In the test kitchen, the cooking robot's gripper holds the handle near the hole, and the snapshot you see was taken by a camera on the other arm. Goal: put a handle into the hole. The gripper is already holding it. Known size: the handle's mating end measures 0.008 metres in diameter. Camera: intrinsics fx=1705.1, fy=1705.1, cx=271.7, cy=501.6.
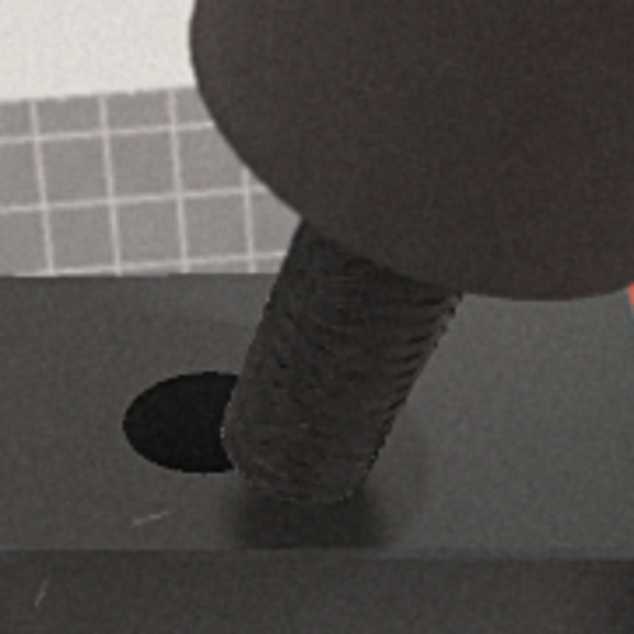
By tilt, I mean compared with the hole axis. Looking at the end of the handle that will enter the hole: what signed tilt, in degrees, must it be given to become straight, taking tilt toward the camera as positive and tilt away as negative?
14°
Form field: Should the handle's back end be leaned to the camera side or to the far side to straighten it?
The back end should be leaned 14° to the far side.
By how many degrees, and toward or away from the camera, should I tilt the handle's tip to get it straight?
14 degrees, toward the camera.
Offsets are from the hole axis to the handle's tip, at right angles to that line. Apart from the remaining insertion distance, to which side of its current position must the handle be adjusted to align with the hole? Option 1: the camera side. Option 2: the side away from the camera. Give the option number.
2
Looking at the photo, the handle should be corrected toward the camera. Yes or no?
No
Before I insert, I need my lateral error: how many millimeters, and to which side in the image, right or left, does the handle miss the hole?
4.4 mm, right
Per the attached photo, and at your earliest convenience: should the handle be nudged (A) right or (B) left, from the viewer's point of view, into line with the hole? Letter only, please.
B
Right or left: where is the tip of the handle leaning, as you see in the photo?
left
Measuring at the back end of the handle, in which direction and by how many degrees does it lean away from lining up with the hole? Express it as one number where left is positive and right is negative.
-15°
